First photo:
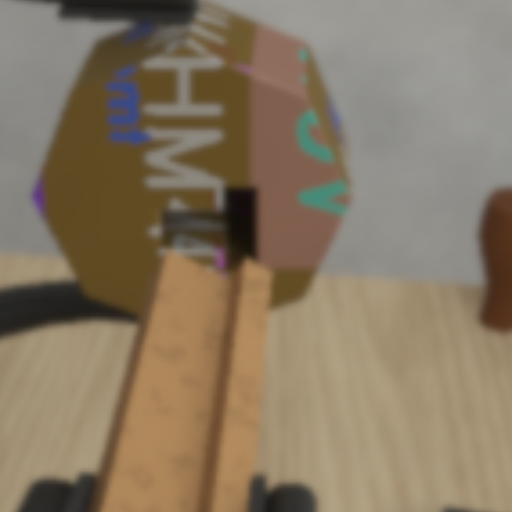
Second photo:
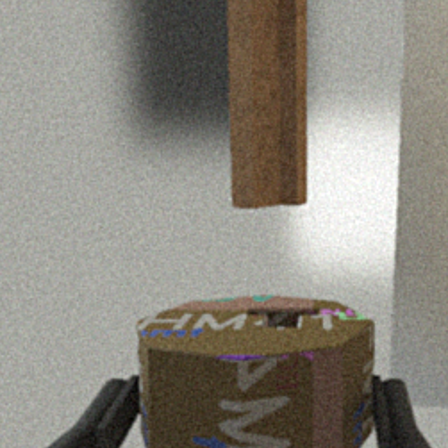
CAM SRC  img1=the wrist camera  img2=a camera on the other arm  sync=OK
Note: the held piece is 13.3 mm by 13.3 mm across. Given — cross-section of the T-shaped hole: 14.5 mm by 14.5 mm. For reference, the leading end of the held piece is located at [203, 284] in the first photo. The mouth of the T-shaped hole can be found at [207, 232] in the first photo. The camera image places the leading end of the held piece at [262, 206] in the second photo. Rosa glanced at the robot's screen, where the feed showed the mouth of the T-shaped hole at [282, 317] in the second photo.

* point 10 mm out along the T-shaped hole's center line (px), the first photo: [202, 264]
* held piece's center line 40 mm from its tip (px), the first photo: [167, 476]
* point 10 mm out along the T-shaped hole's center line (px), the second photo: [282, 268]
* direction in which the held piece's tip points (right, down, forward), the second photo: [0.00, 0.99, 0.12]
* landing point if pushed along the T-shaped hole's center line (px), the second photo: [264, 315]
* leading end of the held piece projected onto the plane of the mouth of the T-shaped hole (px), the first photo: [216, 208]
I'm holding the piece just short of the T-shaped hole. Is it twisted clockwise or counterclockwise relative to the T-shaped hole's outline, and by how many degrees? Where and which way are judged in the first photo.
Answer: Clockwise, 30 degrees.
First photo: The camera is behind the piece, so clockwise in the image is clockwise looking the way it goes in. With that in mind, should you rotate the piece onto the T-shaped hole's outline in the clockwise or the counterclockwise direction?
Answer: Rotate it in the counterclockwise direction.
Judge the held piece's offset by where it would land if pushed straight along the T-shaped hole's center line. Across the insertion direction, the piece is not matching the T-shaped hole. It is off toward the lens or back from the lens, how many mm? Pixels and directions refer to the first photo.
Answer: Toward the lens, 4 mm.
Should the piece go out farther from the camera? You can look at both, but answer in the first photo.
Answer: Yes
